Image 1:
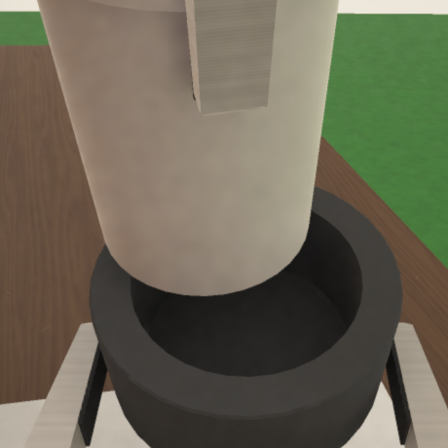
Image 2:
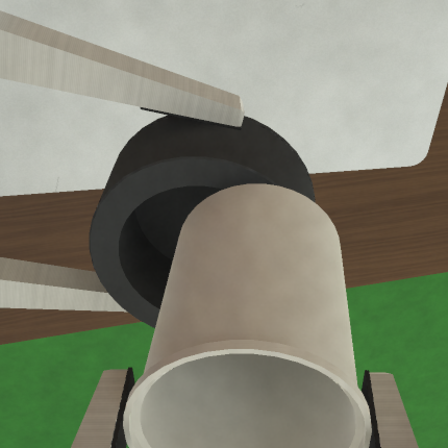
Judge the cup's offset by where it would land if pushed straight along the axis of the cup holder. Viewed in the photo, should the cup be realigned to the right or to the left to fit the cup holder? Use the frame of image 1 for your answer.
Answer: Right

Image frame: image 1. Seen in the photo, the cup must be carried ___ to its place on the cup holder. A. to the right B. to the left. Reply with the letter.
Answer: A

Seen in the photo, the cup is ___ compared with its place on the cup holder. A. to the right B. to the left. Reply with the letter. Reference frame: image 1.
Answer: B

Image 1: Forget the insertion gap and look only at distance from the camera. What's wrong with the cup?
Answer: Too far from the camera.
